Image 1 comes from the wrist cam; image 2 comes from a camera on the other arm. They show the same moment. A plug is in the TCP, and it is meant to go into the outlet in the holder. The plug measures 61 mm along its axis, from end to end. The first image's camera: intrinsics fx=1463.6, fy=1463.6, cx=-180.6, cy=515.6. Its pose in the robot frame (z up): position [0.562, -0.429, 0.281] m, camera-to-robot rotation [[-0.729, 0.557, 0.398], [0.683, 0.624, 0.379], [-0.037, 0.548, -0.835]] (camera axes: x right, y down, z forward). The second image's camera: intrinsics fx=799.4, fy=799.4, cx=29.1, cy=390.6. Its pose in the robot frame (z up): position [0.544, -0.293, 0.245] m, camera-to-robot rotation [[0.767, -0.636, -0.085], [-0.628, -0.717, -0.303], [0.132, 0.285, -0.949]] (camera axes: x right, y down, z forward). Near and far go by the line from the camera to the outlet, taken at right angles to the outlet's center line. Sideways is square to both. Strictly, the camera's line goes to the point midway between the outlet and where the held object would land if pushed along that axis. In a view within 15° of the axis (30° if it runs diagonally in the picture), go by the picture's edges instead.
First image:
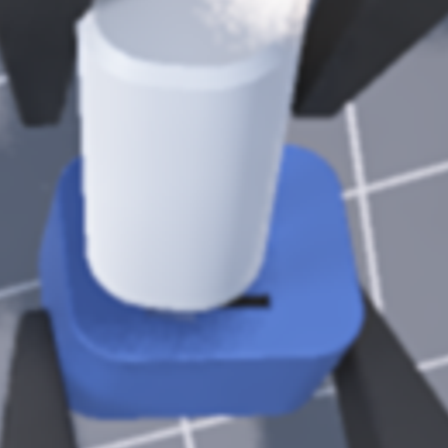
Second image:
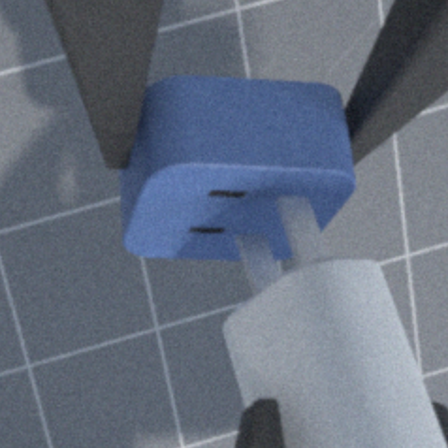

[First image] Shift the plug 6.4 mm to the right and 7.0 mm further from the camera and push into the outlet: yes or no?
No. Swing the plug's tail end 9.4 degrees to the right and 4.9 degrees further from the camera, pivoting on its tip. Turn it 15.3 degrees anticlockwise, as seen from its tail end. Then make that move, and guide it straight in.
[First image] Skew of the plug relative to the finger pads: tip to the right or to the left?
Right
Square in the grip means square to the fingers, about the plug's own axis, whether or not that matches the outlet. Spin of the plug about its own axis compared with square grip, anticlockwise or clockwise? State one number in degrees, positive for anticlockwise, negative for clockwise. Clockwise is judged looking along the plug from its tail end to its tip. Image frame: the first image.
-15.3
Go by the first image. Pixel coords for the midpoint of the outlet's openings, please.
[238, 259]
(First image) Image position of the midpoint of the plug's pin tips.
[178, 272]
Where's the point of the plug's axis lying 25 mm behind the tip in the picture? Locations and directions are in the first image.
[185, 166]
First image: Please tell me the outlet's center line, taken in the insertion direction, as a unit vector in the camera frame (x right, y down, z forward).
[0.01, 0.35, 0.94]
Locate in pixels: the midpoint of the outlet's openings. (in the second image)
[216, 212]
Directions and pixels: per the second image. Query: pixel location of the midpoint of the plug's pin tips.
[269, 216]
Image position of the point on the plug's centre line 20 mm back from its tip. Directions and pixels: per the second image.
[301, 313]
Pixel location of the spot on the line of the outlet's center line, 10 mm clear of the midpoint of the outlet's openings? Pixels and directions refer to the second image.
[221, 259]
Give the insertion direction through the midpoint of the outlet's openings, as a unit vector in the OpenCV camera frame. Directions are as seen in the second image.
[-0.01, -0.94, 0.34]
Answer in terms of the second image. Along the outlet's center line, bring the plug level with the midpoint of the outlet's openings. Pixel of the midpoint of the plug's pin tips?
[268, 205]
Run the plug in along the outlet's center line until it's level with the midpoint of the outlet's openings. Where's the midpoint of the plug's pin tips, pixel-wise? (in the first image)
[174, 281]
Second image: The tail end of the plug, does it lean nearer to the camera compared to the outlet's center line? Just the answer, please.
No
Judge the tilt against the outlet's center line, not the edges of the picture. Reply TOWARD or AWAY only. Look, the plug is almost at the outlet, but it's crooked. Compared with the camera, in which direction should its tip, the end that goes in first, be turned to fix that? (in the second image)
AWAY
